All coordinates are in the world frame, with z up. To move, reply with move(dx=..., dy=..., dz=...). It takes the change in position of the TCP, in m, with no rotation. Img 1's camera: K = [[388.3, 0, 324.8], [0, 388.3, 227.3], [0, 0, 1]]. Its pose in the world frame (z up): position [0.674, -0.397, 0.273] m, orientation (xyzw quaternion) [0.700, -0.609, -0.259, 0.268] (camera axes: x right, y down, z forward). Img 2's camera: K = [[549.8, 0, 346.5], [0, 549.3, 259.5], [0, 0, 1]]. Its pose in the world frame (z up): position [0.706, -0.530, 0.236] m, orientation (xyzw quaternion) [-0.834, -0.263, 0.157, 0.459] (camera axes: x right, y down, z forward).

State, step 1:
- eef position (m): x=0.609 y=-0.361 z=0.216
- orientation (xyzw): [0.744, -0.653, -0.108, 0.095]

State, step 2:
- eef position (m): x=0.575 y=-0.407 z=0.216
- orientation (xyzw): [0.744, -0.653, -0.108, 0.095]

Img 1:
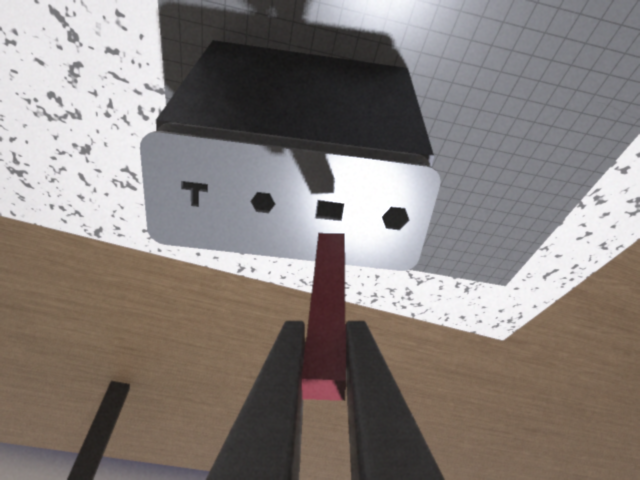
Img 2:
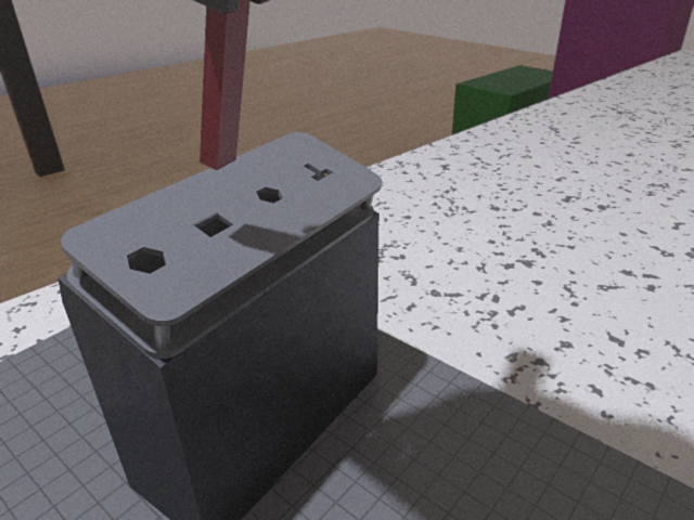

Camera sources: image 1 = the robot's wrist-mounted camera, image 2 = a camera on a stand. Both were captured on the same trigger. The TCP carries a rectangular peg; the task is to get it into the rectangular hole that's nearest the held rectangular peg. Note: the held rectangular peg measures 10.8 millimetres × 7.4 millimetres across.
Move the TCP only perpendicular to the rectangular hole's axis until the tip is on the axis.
move(dx=0.000, dy=0.000, dz=0.000)

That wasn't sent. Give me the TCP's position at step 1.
x=0.609 y=-0.361 z=0.216

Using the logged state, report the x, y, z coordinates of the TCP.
x=0.575 y=-0.407 z=0.216

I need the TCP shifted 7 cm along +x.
move(dx=0.070, dy=0.000, dz=0.000)
